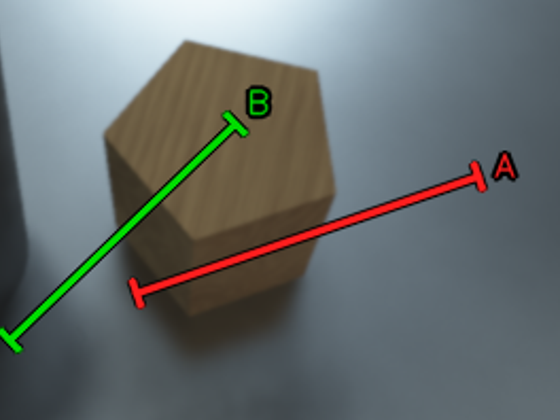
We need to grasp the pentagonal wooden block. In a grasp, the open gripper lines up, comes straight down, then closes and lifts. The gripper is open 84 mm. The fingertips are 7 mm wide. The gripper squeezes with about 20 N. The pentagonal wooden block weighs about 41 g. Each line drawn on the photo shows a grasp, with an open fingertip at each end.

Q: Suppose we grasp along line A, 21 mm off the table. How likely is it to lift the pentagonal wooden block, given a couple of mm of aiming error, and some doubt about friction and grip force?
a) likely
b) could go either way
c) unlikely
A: c
